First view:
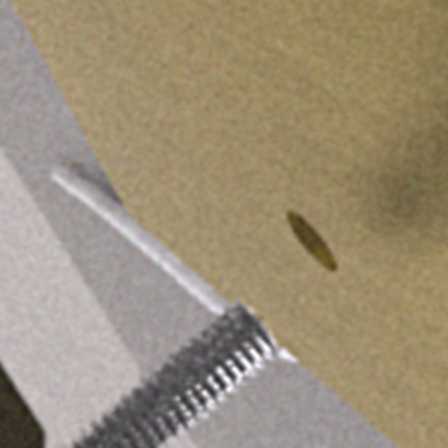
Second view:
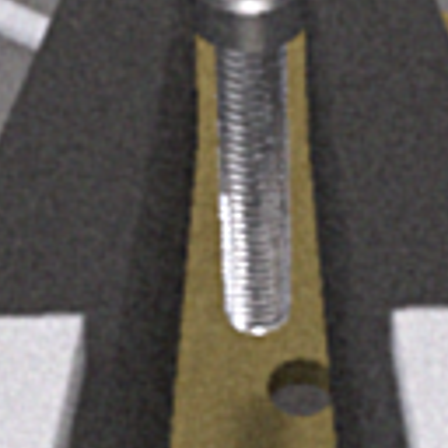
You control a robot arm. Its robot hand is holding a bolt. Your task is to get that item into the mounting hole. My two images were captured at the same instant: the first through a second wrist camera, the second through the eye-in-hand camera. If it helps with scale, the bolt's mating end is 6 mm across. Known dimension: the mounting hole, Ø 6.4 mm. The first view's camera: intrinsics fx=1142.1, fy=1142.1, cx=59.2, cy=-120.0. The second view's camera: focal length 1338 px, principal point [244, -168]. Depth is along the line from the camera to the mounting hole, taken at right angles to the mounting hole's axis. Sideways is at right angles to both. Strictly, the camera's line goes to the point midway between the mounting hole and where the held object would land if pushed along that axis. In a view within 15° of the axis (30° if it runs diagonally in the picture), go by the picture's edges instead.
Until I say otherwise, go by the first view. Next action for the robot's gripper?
Move the bolt 2.6 mm up in the image and 3.6 mm toward the camera. Then slide it straight in.
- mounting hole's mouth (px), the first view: [311, 240]
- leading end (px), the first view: [259, 324]
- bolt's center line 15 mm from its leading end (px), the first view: [125, 437]
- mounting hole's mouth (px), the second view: [301, 386]
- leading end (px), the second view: [258, 309]
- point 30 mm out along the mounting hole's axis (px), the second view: [299, 132]
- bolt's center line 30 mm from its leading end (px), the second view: [250, 40]
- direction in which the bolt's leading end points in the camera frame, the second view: [0.03, 0.88, 0.48]
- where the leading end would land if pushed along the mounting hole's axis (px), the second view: [259, 366]
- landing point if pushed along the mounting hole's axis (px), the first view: [322, 271]
